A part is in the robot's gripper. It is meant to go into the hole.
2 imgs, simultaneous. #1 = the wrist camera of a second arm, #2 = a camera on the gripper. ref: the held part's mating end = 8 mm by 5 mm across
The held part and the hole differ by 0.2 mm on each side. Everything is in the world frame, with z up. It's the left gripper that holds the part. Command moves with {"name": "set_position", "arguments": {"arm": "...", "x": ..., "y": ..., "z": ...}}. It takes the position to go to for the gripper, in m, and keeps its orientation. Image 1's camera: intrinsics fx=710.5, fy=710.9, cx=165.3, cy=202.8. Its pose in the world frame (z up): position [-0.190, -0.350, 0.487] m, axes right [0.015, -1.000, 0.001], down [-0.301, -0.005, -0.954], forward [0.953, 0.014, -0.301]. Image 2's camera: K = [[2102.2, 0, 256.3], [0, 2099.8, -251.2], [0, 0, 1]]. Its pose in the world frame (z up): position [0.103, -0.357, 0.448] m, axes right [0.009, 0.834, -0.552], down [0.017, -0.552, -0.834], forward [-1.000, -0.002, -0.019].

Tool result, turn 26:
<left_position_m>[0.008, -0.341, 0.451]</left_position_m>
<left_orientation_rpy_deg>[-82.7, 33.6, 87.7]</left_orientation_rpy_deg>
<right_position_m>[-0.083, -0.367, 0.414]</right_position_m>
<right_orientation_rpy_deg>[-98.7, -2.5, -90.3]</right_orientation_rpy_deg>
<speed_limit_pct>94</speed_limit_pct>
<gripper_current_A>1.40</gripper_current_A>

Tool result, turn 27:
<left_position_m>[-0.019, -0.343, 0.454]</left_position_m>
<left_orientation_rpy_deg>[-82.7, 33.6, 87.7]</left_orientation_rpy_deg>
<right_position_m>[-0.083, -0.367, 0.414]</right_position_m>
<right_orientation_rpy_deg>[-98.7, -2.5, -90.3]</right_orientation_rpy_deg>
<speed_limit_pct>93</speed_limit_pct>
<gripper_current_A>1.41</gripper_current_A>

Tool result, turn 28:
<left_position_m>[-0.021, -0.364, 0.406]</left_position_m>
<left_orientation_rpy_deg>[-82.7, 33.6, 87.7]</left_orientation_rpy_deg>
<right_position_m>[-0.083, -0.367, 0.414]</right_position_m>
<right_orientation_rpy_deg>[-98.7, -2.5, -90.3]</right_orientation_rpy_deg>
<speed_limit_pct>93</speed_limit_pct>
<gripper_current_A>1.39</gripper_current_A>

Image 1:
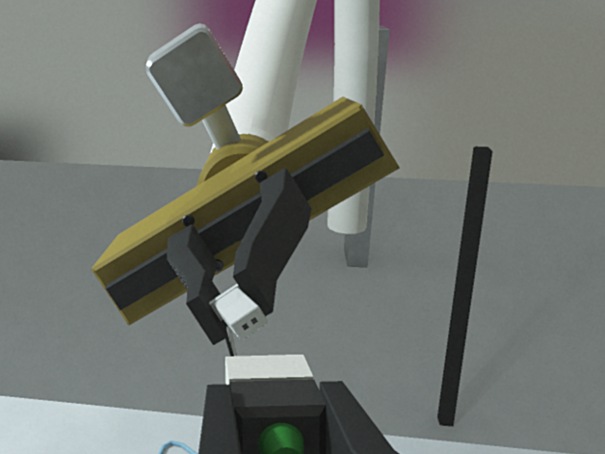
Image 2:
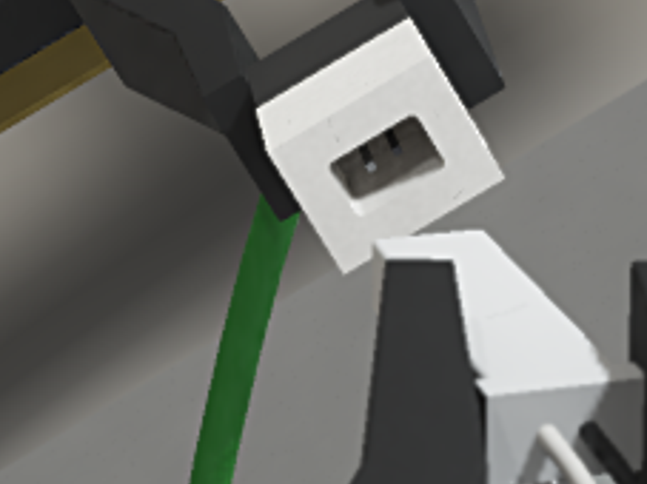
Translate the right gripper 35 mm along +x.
{"name": "set_position", "arguments": {"arm": "right", "x": -0.048, "y": -0.367, "z": 0.414}}
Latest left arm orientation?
[-82.7, 33.6, 87.7]
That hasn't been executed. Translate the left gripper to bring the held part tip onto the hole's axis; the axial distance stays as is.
{"name": "set_position", "arguments": {"arm": "left", "x": -0.021, "y": -0.364, "z": 0.403}}
